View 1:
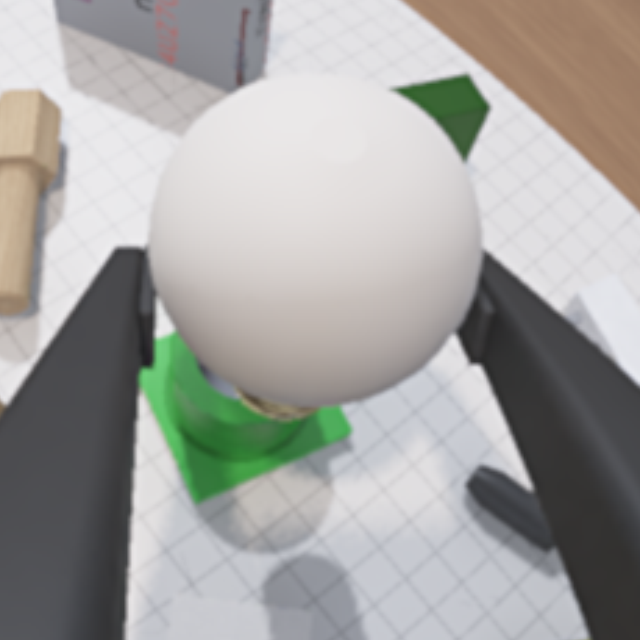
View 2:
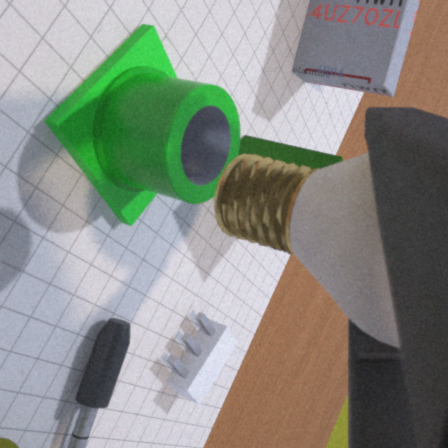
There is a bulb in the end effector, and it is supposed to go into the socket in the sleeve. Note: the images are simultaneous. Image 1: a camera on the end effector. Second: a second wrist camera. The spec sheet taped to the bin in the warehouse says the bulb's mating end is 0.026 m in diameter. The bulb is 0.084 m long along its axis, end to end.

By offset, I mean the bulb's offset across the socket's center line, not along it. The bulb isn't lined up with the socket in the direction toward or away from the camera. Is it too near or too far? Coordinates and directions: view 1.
Too near
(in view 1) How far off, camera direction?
11.3 mm too close to the camera.
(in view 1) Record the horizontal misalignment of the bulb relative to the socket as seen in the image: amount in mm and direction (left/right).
9.7 mm right
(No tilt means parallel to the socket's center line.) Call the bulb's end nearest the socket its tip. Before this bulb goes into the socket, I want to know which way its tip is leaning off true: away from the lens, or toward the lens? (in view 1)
Away from the lens
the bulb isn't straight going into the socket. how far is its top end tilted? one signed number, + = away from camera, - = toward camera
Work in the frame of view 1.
-2°
